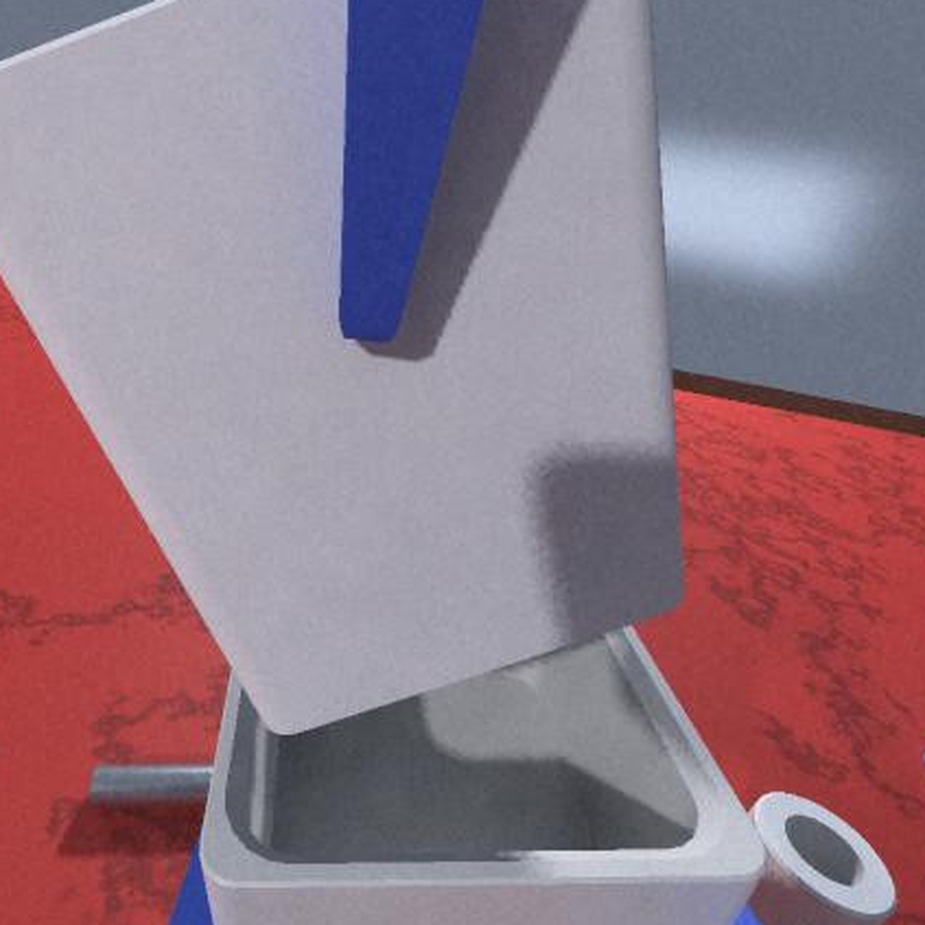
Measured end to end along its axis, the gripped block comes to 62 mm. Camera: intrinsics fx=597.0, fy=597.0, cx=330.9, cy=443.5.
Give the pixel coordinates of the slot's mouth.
(440, 651)

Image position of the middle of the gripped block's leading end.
(422, 541)

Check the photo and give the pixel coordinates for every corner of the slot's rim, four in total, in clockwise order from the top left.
(274, 544), (558, 540), (727, 837), (235, 844)

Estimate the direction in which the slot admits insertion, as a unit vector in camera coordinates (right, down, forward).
[0.01, 0.89, 0.46]

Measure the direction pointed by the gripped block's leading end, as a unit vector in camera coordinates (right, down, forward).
[0.31, 0.83, 0.46]

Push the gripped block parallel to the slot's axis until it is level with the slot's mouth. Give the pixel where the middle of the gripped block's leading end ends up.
(416, 626)

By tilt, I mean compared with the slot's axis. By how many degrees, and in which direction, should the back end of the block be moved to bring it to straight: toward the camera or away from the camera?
5°, away from the camera

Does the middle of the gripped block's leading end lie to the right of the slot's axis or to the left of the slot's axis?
Left

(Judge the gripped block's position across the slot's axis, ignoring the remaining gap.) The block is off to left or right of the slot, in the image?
Left

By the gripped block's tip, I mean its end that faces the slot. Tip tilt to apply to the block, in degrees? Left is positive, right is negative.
+17°

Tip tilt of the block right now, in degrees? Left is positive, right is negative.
-17°

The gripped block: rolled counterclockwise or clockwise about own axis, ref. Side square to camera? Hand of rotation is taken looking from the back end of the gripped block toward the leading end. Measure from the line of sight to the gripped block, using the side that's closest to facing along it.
Counterclockwise

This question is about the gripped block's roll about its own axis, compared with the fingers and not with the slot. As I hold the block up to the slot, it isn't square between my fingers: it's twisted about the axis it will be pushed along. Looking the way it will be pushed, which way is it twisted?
Counterclockwise

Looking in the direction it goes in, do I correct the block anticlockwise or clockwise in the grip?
clockwise

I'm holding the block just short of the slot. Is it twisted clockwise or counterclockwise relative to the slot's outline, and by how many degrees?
Counterclockwise, 6 degrees.

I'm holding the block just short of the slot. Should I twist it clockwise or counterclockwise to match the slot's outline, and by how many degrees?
Clockwise, 6 degrees.

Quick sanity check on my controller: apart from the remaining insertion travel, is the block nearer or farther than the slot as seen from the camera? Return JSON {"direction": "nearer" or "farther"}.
{"direction": "farther"}
